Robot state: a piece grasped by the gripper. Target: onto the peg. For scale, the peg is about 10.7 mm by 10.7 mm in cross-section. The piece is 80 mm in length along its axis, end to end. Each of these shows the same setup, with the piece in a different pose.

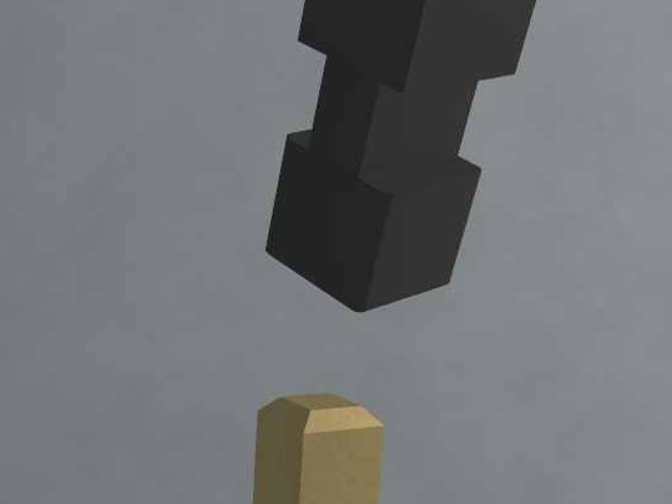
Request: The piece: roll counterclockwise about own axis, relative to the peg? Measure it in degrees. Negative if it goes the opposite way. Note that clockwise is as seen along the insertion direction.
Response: 15
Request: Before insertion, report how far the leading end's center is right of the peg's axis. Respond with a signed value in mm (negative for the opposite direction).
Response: 3
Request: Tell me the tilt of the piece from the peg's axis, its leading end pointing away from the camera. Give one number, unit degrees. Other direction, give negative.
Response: 20
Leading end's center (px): (357, 267)
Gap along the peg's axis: 15 mm

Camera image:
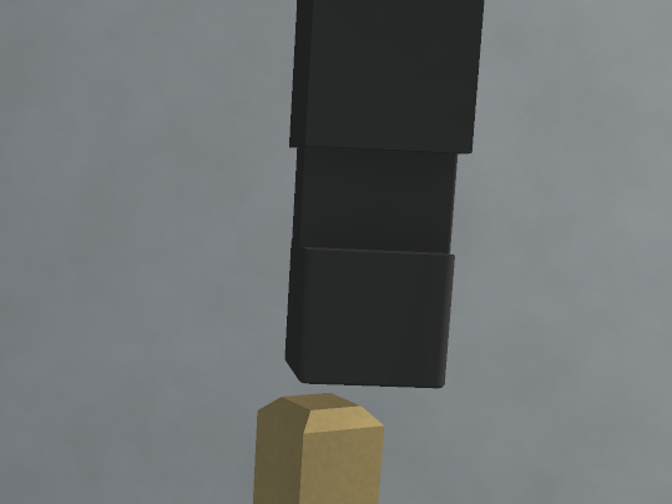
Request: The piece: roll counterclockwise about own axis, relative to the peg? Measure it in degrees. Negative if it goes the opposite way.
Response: -24
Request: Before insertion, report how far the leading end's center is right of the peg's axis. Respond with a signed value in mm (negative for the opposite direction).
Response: 4
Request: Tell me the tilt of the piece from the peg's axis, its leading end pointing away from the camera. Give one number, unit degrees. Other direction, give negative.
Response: -3
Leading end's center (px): (360, 374)
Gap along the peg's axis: 3 mm

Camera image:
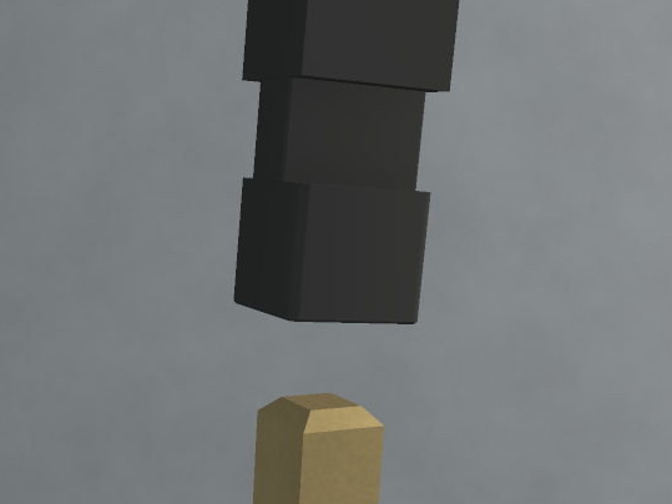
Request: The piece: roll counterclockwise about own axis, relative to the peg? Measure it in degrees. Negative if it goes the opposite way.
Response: -5
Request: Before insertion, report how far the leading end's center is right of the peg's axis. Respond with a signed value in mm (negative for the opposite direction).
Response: 0
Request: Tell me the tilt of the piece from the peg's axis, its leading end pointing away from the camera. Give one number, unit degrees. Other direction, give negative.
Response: -3
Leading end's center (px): (322, 313)
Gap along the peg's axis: 10 mm

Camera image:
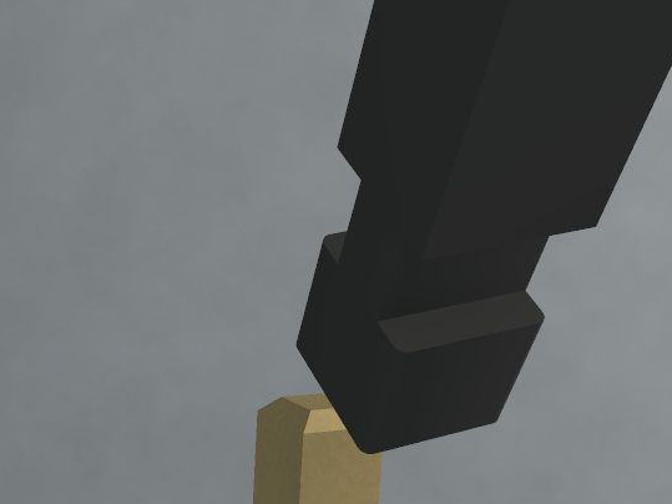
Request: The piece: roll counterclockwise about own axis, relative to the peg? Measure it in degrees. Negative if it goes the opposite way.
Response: 0
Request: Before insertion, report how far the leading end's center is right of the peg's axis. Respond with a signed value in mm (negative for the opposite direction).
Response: 8
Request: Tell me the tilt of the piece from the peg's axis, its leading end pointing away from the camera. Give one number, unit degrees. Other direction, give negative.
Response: 33
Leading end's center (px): (395, 382)
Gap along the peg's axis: 6 mm

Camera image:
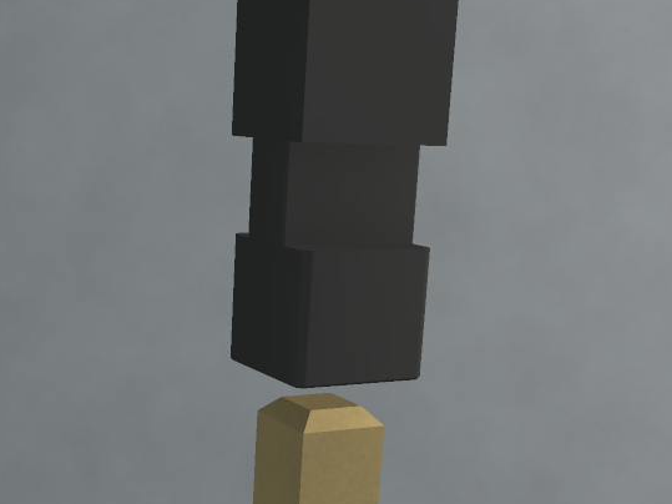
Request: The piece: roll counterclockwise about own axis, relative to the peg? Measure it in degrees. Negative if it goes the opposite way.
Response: 0
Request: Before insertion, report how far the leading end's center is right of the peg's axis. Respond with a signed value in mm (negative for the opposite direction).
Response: 0
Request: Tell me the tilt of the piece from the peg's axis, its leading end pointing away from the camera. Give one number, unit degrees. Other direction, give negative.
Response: 0
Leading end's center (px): (322, 368)
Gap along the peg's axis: 4 mm

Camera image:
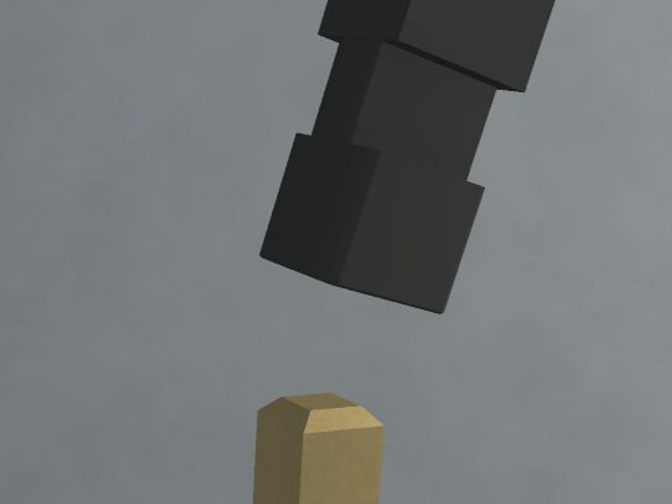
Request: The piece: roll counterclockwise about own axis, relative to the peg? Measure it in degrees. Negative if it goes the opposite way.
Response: 1
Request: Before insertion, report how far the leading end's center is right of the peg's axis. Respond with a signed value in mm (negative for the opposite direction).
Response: 2
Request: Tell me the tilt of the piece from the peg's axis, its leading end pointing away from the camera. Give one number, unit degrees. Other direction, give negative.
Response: -5
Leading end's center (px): (349, 285)
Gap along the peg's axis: 13 mm

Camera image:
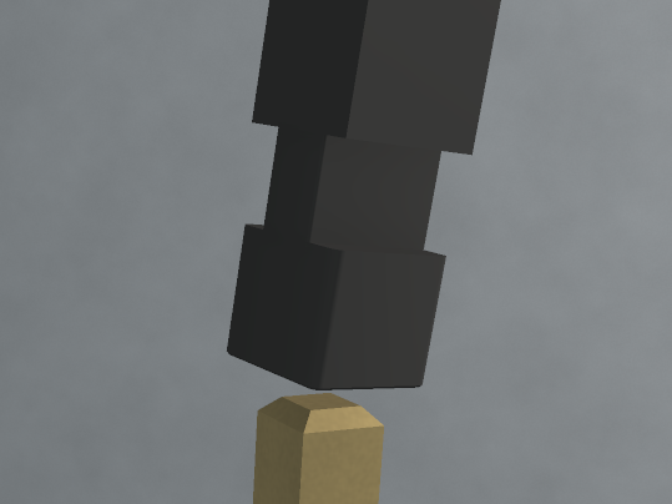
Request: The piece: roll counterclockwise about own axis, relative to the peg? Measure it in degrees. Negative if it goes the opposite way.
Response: 9
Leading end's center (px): (323, 370)
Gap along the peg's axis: 4 mm

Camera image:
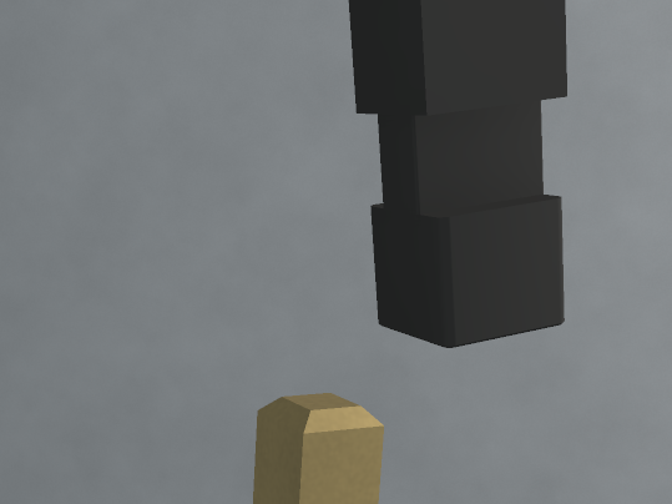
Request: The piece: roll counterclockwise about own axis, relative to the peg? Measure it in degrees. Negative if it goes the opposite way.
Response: -4
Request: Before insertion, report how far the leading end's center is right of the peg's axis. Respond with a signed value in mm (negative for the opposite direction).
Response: 16
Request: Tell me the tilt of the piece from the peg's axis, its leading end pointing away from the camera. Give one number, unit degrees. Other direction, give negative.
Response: 4
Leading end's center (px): (468, 324)
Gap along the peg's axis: 8 mm
